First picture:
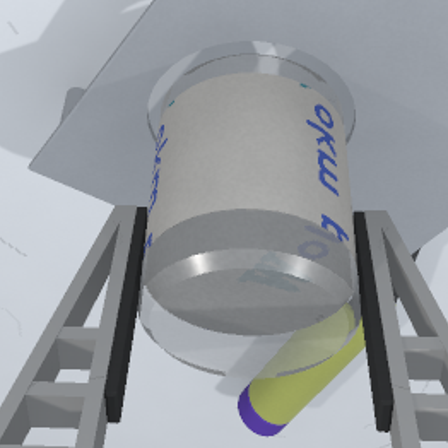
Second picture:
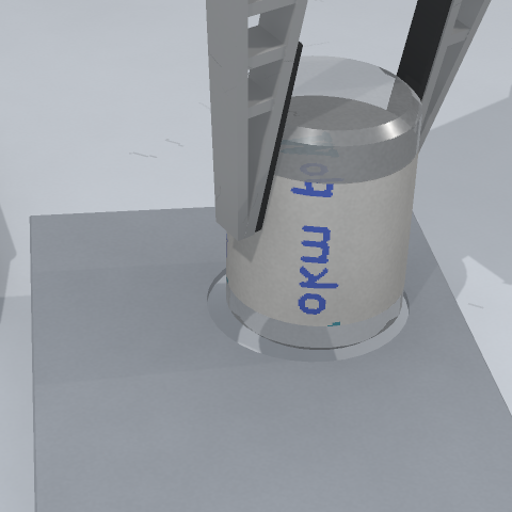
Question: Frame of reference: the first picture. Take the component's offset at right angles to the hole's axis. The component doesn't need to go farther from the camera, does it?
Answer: Yes, it does.
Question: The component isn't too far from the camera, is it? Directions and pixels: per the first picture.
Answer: No, it isn't.
